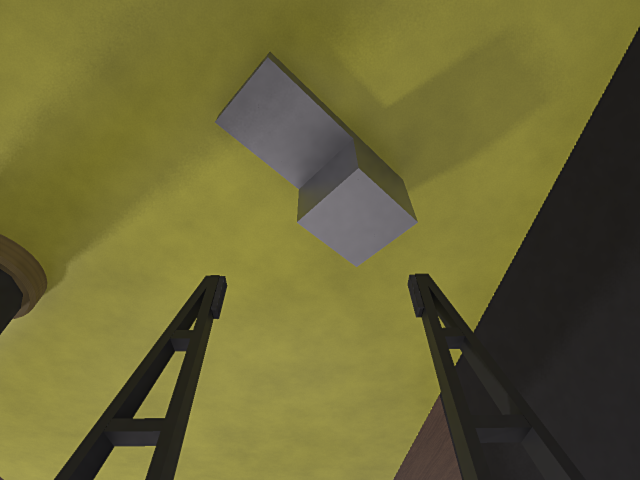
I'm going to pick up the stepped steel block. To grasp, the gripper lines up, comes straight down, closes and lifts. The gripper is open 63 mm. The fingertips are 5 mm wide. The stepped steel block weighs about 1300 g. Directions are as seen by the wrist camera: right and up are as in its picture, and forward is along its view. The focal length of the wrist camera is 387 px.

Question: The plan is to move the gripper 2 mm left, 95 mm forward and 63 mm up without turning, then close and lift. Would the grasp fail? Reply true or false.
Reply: true
